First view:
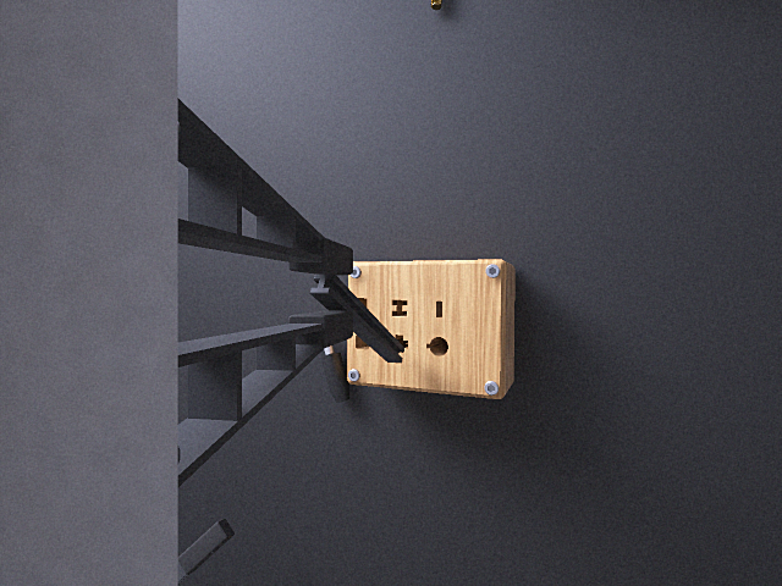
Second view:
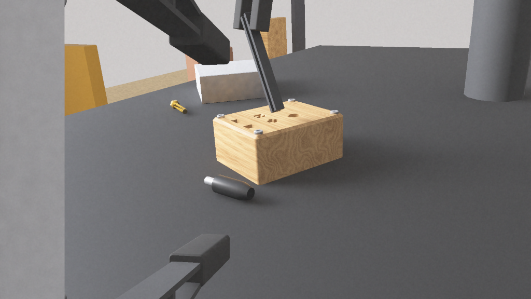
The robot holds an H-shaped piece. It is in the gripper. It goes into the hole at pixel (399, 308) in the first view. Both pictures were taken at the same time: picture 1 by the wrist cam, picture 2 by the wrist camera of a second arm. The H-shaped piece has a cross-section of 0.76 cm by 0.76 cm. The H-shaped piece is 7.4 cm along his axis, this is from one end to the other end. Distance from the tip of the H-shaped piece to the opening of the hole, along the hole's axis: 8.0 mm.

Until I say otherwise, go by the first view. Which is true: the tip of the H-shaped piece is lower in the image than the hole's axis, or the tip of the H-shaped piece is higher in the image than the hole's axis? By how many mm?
Lower, 22 mm
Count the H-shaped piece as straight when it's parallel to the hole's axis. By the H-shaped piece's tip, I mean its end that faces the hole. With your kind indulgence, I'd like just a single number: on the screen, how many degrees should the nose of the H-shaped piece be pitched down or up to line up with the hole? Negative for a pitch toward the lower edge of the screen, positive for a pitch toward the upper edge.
+26°
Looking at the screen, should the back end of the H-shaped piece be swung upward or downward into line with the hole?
downward
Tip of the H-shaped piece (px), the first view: (396, 355)
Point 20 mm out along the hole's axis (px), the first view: (383, 309)
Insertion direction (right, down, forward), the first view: [0.38, 0.00, 0.92]
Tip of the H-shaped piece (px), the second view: (277, 110)
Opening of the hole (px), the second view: (259, 115)
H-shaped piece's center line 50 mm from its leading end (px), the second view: (256, 45)
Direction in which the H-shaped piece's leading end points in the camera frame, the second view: [0.31, 0.95, -0.03]
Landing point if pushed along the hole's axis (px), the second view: (278, 121)
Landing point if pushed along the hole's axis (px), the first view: (402, 353)
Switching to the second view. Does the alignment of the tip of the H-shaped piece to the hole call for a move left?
Yes
